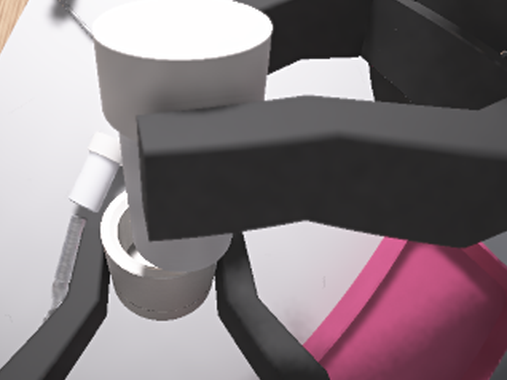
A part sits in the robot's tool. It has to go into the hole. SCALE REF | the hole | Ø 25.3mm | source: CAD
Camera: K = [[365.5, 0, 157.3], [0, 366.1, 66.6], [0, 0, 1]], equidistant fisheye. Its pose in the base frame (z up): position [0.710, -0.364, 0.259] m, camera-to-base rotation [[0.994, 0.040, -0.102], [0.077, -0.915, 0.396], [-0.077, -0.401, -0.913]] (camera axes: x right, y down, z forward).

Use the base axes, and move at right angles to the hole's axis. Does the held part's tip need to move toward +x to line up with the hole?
No
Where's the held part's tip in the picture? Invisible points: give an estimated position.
[182, 233]
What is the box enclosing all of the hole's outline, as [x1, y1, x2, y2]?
[116, 191, 207, 263]
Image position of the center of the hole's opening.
[161, 225]
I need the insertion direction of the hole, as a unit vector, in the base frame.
[0.00, -0.59, -0.81]
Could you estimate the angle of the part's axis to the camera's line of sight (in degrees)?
37
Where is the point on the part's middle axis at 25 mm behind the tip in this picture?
[182, 151]
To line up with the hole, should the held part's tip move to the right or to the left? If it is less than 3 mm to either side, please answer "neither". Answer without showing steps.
Left
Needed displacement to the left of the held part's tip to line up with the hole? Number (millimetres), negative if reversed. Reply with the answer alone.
5.1
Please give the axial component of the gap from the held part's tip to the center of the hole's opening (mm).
13.5
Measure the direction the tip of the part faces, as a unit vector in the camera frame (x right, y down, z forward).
[0.04, 0.89, 0.45]
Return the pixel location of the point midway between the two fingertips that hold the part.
[129, 107]
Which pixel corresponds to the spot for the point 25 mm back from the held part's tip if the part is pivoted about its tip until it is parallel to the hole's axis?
[186, 156]
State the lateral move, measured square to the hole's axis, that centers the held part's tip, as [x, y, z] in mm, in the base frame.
[-5.9, 9.3, -6.9]
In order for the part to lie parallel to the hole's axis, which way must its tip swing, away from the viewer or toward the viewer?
Away
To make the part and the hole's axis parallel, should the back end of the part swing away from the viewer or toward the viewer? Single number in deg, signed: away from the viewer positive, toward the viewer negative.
-3
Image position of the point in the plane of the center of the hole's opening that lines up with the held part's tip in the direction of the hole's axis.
[180, 261]
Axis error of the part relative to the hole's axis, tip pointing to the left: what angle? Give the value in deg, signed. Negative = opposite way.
-1
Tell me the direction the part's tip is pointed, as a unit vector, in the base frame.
[0.03, -0.64, -0.77]
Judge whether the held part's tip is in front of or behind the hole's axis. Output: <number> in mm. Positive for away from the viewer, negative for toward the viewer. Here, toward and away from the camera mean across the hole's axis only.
-12.0
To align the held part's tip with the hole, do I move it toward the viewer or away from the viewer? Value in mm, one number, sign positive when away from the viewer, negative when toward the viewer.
12.0
